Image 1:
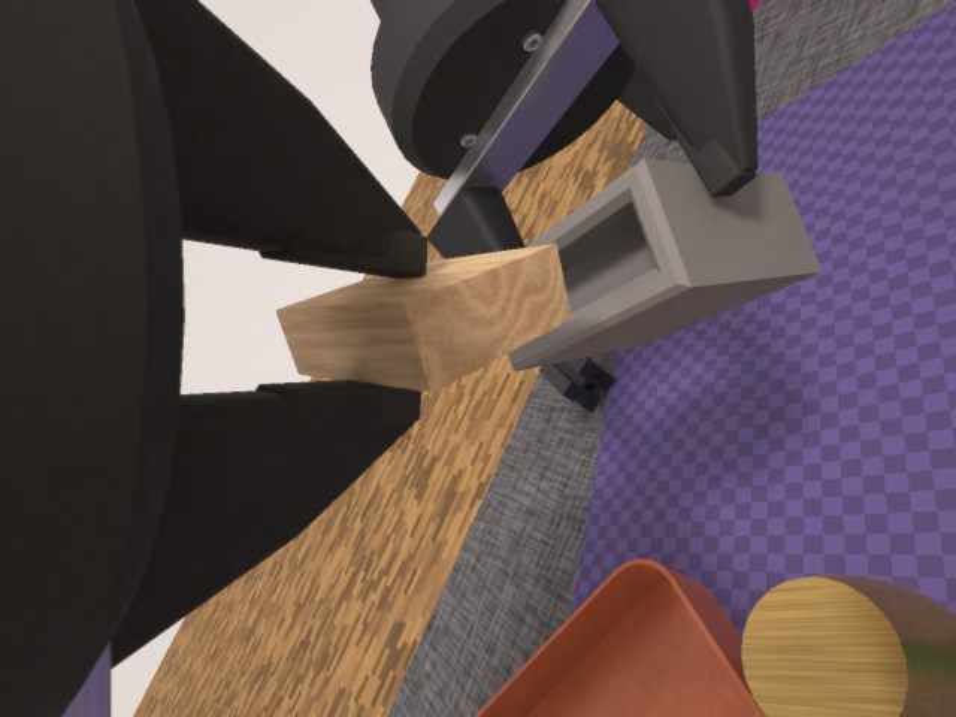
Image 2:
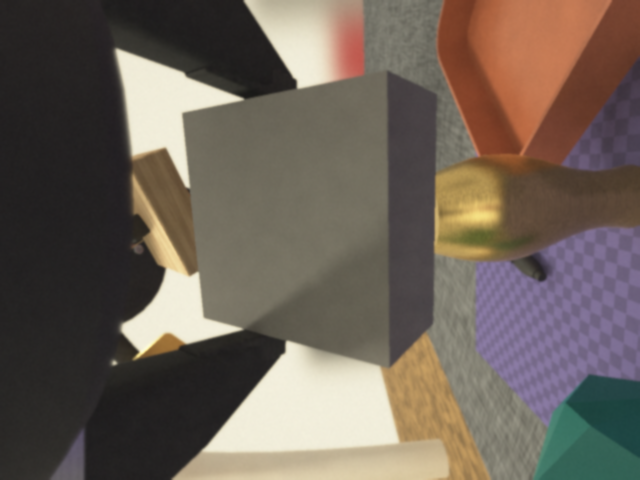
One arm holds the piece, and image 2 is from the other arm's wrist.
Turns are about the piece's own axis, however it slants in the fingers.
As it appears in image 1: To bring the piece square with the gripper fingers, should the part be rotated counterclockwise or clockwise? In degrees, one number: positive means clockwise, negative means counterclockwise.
1.8
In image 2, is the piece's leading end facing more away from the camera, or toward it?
Toward
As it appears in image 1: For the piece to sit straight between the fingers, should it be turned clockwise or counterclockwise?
Clockwise
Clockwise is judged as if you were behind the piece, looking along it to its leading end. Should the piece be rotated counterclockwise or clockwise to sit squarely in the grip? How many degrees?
1.8 deg clockwise
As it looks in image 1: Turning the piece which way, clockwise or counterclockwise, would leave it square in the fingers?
Clockwise
